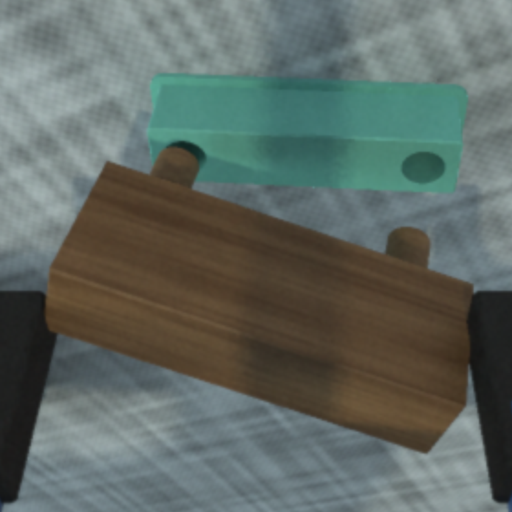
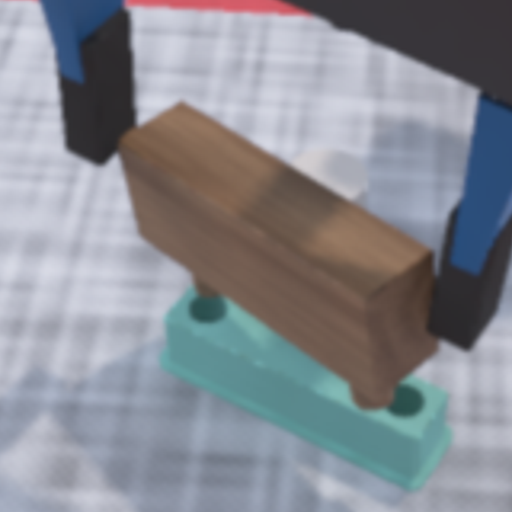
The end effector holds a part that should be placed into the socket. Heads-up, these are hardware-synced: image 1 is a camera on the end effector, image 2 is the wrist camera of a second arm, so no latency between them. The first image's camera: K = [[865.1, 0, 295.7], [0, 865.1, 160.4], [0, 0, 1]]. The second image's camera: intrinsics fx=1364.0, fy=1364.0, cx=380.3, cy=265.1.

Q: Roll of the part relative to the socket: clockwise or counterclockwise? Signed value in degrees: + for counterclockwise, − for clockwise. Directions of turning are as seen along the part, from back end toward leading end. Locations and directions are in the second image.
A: -15
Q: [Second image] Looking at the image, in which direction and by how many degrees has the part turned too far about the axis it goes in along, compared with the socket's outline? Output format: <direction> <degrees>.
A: clockwise 15
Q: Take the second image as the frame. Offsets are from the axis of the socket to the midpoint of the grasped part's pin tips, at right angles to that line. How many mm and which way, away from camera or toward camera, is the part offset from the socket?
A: 2 mm toward the camera.
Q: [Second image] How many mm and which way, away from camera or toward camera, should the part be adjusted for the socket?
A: 2 mm away from the camera.
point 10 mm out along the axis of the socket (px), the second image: x=303, y=322
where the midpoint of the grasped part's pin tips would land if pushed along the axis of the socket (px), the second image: x=289, y=362
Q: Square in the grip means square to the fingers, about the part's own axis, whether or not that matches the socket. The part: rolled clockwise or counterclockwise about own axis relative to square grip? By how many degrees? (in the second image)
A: 15° clockwise
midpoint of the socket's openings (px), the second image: x=303, y=353
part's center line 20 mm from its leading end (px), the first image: x=272, y=277
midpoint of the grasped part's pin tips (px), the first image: x=294, y=200
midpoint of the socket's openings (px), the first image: x=303, y=162
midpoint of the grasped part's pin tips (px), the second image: x=289, y=338
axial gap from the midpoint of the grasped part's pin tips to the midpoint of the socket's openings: 8 mm
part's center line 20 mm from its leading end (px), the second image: x=277, y=267
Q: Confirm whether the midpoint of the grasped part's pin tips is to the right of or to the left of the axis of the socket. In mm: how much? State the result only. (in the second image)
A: 3 mm left
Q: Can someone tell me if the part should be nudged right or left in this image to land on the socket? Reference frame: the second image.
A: It should be nudged right.
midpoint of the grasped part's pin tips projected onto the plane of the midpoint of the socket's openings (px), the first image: x=297, y=174
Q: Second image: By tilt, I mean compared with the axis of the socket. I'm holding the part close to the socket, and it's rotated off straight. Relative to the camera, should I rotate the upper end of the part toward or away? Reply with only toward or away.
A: toward
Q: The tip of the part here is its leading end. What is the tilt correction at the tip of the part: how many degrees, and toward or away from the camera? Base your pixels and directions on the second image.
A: 4° away from the camera
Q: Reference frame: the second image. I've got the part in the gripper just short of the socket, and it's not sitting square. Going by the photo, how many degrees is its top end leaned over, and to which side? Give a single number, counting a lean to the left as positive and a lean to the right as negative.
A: 6°
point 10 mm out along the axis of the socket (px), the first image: x=300, y=197
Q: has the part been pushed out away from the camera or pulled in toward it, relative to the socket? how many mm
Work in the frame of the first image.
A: pushed out away from the camera, 3 mm
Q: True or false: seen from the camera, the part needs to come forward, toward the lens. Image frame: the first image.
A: True
